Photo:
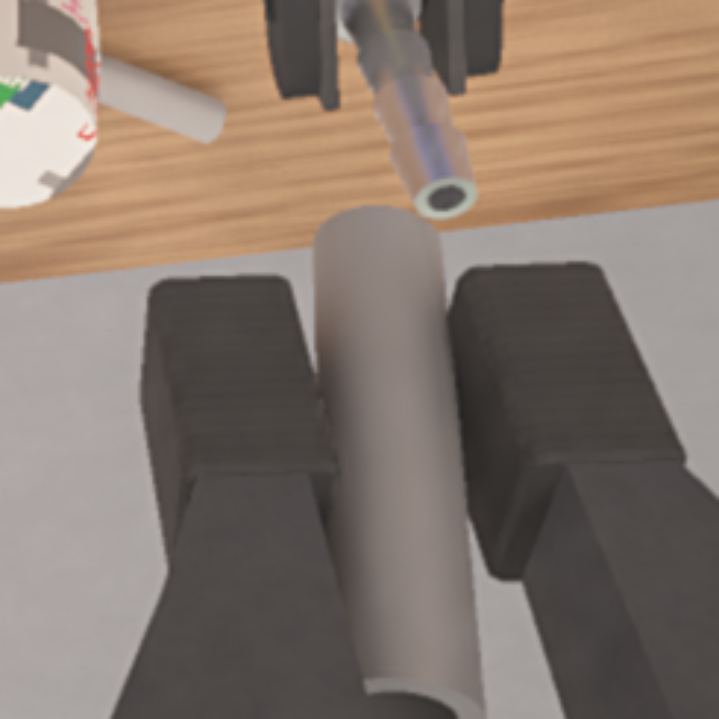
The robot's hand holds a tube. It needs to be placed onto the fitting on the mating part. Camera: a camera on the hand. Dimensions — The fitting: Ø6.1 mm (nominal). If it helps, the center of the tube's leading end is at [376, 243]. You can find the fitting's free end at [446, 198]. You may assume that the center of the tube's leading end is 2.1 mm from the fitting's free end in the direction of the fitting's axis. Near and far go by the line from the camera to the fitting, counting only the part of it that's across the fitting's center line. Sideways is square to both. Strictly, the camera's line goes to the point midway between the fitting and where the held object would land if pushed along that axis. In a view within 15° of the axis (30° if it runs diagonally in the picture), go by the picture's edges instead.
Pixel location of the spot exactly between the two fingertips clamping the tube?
[359, 333]

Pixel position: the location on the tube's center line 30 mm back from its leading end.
[396, 593]

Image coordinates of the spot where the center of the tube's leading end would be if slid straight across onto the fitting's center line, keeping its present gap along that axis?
[453, 218]

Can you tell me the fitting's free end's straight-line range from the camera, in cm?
14.1 cm

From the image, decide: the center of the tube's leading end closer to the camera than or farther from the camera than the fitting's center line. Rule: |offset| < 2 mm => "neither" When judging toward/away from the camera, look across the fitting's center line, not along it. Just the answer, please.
neither

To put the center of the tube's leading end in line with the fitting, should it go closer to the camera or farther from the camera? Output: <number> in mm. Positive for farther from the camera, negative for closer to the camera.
-1

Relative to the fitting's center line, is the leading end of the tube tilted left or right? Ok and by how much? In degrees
right, 11 deg

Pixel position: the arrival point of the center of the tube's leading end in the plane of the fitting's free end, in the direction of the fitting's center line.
[370, 223]
